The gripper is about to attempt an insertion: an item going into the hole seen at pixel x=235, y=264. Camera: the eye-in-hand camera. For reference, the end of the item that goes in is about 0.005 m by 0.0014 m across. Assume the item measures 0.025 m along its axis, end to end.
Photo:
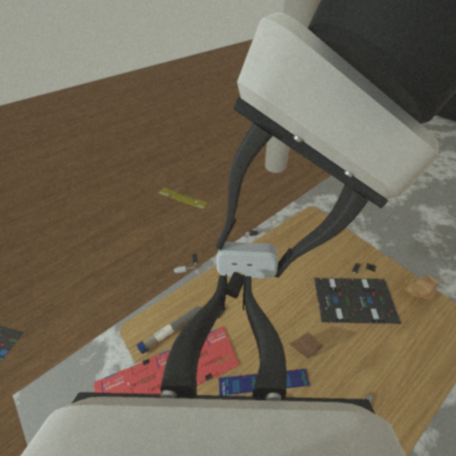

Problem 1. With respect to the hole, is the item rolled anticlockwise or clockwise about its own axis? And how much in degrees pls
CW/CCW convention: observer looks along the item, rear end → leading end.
Unclear from this view: somewhere between 57.0° clockwise and 15.0° clockwise. A closer look or another angle would help.
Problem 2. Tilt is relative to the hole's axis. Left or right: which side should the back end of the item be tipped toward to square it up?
Right
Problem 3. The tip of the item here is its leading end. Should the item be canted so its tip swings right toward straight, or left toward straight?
Left
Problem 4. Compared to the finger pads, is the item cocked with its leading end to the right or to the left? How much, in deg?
Right, 11.2°
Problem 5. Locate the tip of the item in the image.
[240, 272]
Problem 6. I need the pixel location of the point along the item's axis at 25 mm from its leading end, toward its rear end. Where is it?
[231, 293]
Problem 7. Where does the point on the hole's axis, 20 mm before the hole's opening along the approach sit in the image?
[231, 278]
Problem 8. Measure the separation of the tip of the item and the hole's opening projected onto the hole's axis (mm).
11.0 mm
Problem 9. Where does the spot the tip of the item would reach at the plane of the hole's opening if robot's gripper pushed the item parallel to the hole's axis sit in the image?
[241, 265]
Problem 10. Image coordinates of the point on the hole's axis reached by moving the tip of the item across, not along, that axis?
[233, 271]
